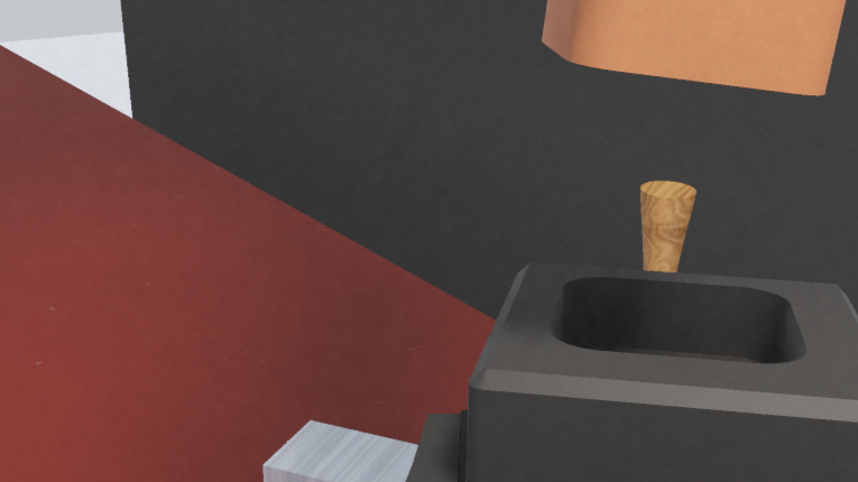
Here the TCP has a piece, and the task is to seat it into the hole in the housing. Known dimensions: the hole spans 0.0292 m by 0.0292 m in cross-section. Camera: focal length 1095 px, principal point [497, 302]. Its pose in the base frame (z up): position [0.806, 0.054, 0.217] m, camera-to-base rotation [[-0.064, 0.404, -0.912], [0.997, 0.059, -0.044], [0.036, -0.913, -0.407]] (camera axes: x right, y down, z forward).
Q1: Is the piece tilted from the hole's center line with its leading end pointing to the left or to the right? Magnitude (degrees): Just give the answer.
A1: 6 degrees left
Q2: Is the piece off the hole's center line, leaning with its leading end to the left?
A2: Yes
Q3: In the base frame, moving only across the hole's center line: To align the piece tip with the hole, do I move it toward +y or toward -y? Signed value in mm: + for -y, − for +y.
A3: -3.9
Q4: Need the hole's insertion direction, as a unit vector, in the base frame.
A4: [0.11, 0.01, -0.99]
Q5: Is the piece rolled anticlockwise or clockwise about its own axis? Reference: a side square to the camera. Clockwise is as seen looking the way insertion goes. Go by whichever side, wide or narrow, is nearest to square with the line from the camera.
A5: Anticlockwise
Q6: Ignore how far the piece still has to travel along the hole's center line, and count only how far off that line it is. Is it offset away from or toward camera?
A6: Toward
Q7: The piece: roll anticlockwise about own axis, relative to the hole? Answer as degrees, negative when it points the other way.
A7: 14
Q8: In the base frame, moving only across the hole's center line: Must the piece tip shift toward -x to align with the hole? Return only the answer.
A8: Yes
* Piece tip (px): [673, 65]
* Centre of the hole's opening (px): [675, 315]
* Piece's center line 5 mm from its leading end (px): [682, 16]
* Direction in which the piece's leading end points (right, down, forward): [-0.13, 0.94, 0.31]
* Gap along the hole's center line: 31.0 mm
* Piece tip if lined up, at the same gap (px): [698, 56]
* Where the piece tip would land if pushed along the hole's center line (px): [650, 346]
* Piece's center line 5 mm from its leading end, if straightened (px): [677, 15]
